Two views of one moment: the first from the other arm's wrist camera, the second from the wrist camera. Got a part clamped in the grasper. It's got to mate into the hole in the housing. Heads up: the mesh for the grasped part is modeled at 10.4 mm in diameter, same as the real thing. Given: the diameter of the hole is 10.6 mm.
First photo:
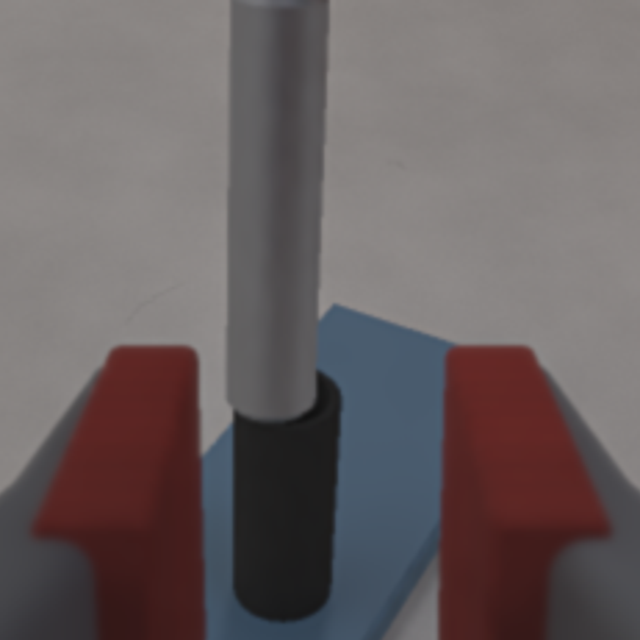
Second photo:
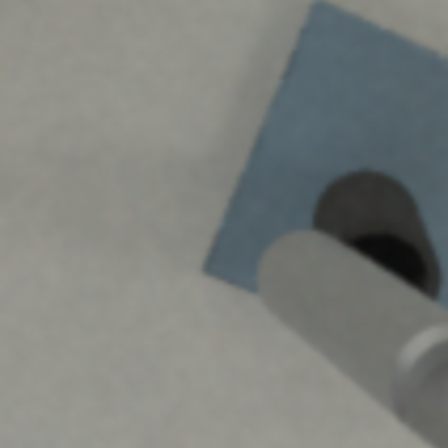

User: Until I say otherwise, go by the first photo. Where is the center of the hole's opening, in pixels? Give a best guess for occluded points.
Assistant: (287, 395)
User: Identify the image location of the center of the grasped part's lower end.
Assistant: (270, 406)
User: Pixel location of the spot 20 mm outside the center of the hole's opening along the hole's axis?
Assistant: (290, 260)
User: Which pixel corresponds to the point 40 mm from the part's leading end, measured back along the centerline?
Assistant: (278, 60)
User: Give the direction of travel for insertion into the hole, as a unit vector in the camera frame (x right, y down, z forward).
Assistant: [-0.03, 0.76, 0.65]
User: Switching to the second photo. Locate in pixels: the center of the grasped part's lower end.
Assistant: (303, 276)
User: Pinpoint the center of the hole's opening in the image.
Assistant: (379, 279)
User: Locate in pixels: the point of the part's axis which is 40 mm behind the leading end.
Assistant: (424, 365)
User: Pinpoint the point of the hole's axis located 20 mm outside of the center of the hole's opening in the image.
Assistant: (389, 322)
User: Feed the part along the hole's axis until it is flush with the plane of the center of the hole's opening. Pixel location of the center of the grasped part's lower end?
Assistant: (302, 266)
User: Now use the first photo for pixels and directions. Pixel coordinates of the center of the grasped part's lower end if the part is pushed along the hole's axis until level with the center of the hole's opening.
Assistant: (269, 439)
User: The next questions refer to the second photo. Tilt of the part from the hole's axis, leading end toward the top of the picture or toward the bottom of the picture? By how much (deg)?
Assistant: 0°
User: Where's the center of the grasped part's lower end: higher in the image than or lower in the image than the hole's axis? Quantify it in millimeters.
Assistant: higher, 1.9 mm
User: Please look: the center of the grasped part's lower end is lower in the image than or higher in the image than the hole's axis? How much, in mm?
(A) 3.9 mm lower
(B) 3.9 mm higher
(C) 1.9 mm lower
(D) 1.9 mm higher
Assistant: D
